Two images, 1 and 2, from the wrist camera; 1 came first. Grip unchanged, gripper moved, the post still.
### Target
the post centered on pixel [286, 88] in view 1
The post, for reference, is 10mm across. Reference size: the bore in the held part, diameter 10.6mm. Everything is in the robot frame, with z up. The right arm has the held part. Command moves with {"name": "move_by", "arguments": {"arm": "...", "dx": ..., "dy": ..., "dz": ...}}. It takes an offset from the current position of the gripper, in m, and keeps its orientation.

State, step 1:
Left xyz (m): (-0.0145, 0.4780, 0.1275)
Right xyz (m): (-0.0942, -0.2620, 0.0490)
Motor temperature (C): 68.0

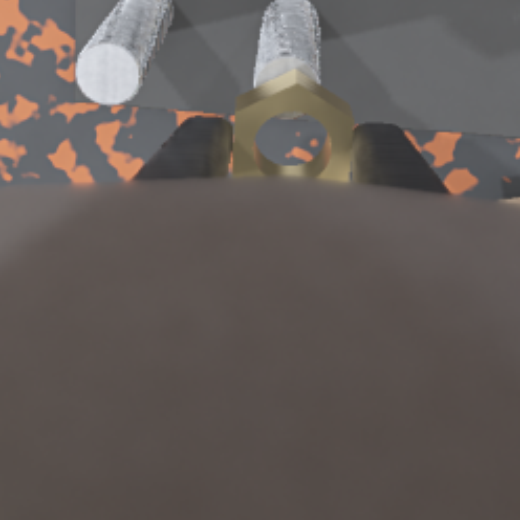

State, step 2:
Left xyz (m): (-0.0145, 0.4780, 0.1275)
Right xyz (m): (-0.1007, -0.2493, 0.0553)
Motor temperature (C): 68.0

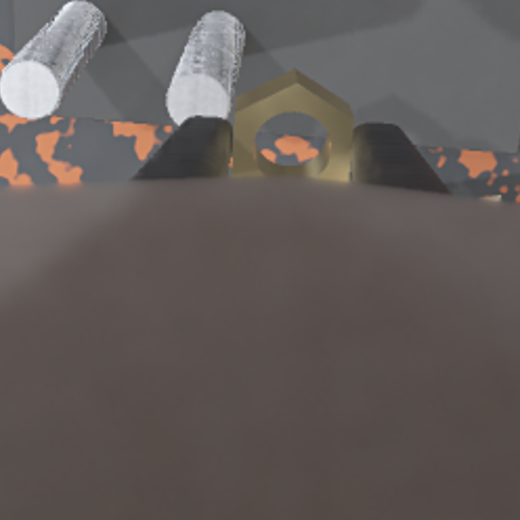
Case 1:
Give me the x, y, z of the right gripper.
(-0.1007, -0.2493, 0.0553)
